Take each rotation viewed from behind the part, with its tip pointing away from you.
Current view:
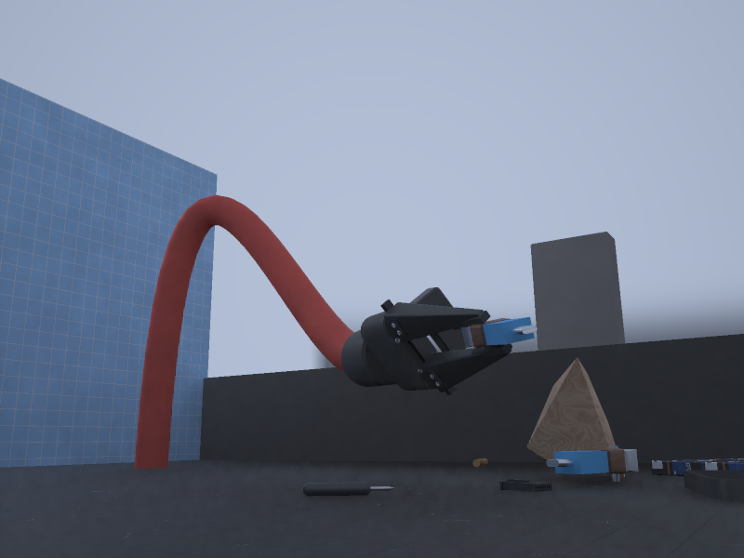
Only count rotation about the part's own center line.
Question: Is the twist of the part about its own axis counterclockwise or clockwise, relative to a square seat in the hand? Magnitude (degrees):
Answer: counterclockwise, 27°
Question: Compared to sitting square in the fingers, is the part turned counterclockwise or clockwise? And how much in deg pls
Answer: counterclockwise, 27°
